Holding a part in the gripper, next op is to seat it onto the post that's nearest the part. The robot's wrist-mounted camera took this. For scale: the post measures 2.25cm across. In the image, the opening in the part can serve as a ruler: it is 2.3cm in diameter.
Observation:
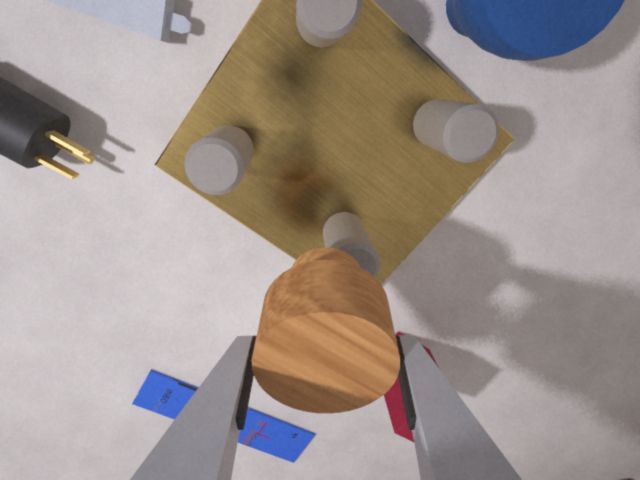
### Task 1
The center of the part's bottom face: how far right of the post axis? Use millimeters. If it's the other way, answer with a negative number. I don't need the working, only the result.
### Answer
-13.2
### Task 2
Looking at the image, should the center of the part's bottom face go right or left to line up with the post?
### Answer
Right
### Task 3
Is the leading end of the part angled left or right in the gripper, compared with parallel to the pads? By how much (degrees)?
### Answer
0°
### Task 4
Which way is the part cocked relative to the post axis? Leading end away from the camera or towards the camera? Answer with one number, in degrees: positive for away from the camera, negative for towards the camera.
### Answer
-9
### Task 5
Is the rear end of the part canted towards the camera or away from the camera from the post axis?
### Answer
Away
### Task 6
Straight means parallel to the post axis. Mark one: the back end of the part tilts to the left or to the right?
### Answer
left
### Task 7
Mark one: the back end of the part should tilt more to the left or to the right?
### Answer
right
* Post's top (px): (355, 268)
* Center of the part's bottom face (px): (325, 277)
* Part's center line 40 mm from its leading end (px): (325, 350)
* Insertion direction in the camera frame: [-0.07, -0.37, 0.93]
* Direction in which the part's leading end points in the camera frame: [0.00, -0.52, 0.85]
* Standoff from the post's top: 6.2 mm
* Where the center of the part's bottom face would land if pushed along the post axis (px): (324, 270)
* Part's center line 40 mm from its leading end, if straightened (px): (335, 334)
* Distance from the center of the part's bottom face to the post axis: 13.4 mm
